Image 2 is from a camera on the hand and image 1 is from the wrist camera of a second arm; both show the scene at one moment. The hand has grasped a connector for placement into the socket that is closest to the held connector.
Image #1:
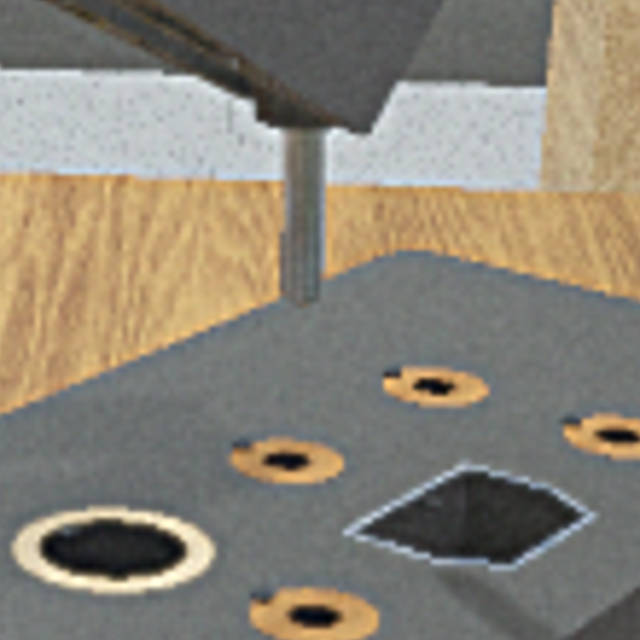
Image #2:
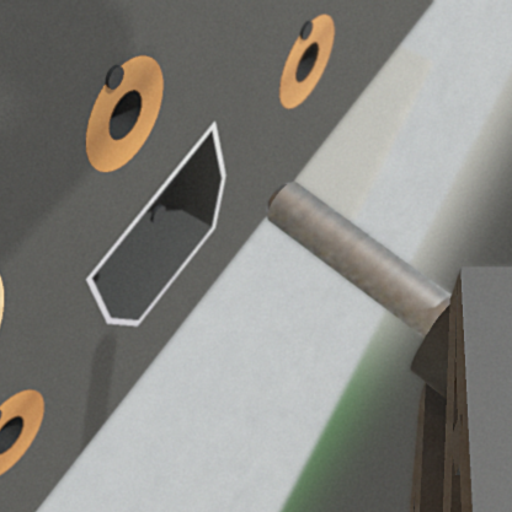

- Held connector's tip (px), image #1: (301, 298)
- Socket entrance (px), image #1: (287, 461)
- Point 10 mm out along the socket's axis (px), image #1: (292, 361)
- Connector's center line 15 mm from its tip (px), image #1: (304, 144)
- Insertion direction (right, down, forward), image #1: [-0.03, 0.91, 0.41]
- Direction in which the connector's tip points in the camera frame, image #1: [0.01, 0.85, 0.52]
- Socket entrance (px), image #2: (125, 115)
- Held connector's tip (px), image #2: (277, 197)
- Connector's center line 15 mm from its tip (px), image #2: (418, 302)
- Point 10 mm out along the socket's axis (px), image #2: (216, 164)
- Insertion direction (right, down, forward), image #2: [-0.80, -0.52, 0.31]
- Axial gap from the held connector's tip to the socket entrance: 16.1 mm
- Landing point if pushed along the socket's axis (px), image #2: (127, 116)
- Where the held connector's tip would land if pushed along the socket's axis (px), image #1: (292, 462)
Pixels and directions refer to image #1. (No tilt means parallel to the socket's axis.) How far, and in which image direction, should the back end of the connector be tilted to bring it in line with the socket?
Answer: 2° to the right
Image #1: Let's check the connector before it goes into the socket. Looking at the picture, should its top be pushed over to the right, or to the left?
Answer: Right
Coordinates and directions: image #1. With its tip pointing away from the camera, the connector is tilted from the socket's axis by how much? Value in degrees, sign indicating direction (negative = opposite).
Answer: 7
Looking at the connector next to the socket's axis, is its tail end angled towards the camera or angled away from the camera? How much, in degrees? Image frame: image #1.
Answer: Towards, 7°
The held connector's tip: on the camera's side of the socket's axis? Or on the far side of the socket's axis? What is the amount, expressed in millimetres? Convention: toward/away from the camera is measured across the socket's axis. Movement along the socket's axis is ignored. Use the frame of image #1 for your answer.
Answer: Camera's side, 0.1 mm
